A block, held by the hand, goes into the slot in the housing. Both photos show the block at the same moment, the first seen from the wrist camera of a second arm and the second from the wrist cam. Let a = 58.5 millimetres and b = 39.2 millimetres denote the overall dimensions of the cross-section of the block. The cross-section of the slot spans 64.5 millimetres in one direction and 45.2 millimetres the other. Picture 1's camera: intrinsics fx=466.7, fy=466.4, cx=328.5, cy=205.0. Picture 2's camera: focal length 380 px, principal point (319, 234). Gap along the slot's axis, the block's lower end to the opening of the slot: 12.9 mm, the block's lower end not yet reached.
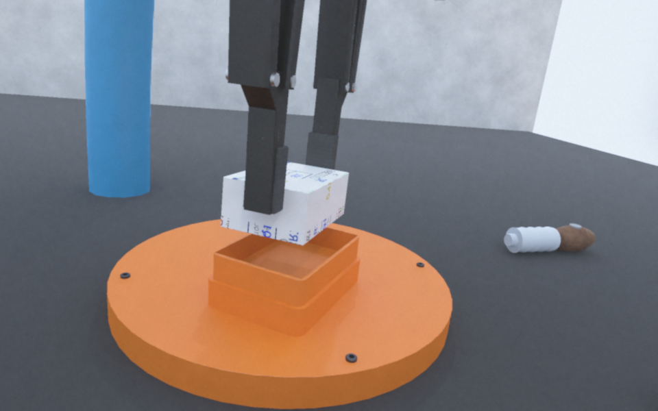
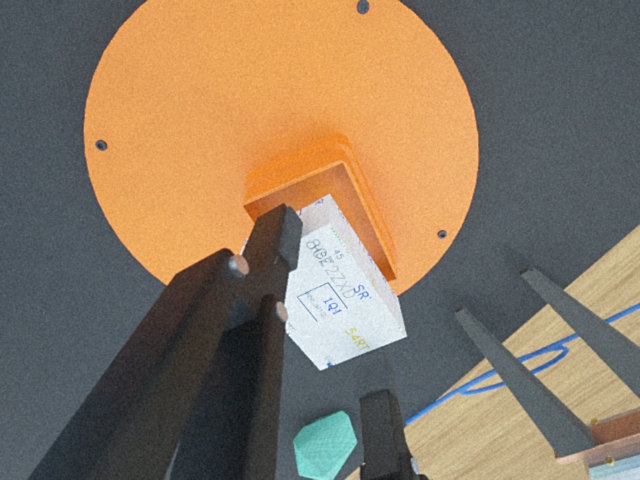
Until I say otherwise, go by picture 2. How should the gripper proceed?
Tilt the block's back end 2° away from the viewer, pivoting on its leading end. Roll it 6° clockwise, as seen from its back end. Shift the block 4 mm toward the viewer. Then push it straight in.
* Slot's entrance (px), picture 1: (292, 243)
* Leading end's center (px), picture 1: (287, 219)
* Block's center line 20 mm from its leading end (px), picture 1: (291, 179)
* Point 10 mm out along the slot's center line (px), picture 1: (293, 224)
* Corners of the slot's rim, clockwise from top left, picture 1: (214, 252), (285, 216), (358, 235), (301, 279)
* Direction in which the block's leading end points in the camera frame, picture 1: [-0.12, 0.96, 0.26]
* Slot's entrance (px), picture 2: (324, 244)
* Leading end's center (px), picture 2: (324, 269)
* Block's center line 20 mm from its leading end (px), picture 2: (324, 301)
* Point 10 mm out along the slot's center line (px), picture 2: (324, 258)
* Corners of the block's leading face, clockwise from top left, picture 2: (245, 239), (329, 193), (397, 298), (321, 330)
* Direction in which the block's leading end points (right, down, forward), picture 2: [0.02, -0.52, 0.86]
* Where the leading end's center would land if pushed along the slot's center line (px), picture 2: (324, 251)
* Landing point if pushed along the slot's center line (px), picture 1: (286, 244)
